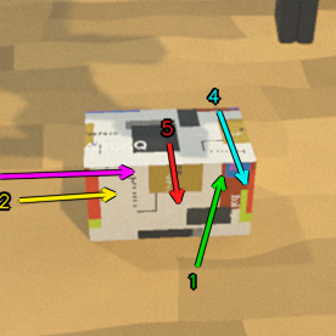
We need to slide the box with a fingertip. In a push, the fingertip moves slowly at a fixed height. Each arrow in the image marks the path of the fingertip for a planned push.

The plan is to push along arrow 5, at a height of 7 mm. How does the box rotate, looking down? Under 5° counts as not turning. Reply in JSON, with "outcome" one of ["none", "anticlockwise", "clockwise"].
{"outcome": "clockwise"}
